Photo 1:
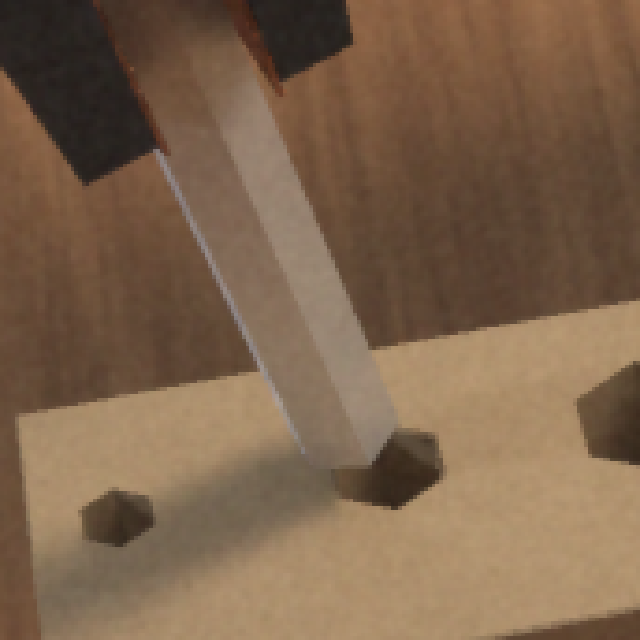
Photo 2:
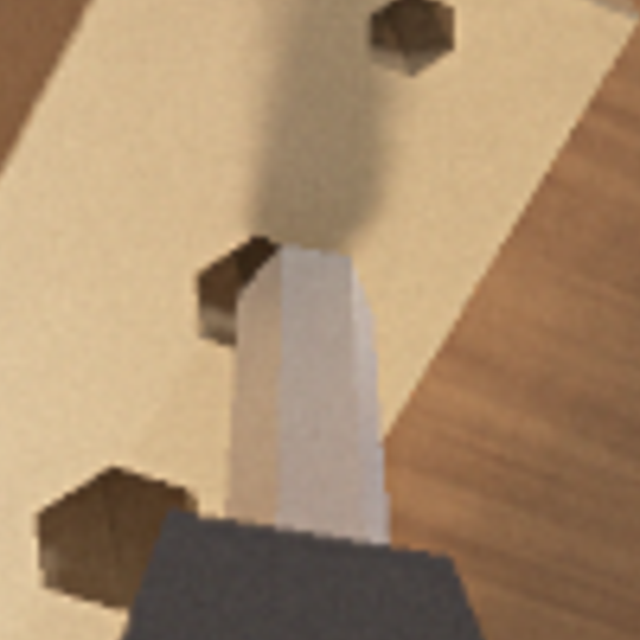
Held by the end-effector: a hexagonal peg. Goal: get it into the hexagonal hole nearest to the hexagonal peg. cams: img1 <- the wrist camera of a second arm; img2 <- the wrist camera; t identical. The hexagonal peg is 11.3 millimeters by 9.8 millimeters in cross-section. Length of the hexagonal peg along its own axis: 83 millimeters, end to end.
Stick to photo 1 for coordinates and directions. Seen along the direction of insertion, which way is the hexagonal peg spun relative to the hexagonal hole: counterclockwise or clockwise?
It's spun counterclockwise.
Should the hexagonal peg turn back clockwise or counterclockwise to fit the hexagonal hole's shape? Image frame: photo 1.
clockwise
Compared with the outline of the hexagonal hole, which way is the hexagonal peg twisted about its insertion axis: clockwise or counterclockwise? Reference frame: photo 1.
It's twisted counterclockwise.
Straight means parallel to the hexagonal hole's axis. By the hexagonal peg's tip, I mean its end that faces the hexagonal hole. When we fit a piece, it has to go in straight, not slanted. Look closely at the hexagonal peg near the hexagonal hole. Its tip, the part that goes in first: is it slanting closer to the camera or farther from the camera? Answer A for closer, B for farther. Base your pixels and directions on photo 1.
B
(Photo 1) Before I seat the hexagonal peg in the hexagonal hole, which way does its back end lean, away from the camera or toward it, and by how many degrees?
Toward the camera, by 15 degrees.
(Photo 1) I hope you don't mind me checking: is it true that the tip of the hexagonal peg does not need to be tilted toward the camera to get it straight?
No
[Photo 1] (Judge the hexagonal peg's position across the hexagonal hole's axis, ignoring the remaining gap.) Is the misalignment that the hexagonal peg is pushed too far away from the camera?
Yes
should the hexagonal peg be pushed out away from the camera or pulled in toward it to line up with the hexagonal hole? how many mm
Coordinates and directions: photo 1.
pulled in toward the camera, 2 mm
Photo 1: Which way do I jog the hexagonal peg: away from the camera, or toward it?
toward
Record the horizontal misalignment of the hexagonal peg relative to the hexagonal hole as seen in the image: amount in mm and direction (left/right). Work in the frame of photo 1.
3 mm left
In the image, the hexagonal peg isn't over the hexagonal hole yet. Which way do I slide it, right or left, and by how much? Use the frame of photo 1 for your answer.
Right, 3 mm
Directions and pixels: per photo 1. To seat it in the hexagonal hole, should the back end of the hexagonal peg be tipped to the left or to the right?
right
